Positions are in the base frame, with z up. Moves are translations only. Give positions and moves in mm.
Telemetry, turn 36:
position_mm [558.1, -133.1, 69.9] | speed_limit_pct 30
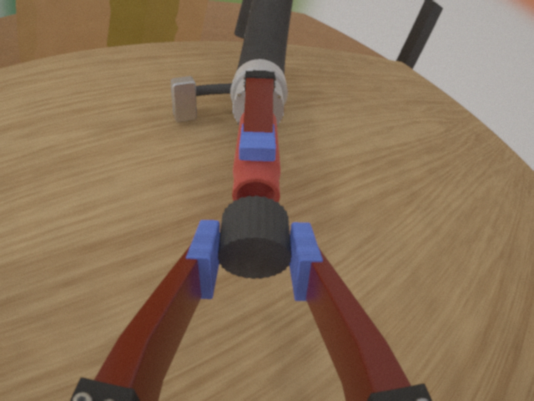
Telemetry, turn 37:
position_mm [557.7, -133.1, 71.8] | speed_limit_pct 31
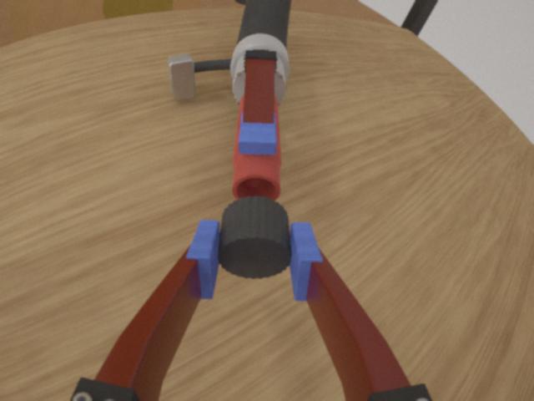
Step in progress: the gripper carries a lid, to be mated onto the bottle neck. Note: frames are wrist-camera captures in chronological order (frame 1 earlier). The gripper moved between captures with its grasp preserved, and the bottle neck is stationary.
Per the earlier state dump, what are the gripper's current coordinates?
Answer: [557.7, -133.1, 71.8]
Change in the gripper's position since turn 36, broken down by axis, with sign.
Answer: [-0.4, 0.0, 1.9]
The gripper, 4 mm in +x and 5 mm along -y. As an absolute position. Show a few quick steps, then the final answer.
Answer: Now at [557.7, -133.1, 71.8]
Move by [4.0, -5.0, 0.0]
x: 557.7 + 4.0 = 561.7
y: -133.1 - 5.0 = -138.1
z: 71.8 + 0.0 = 71.8
Answer: [561.7, -138.1, 71.8]
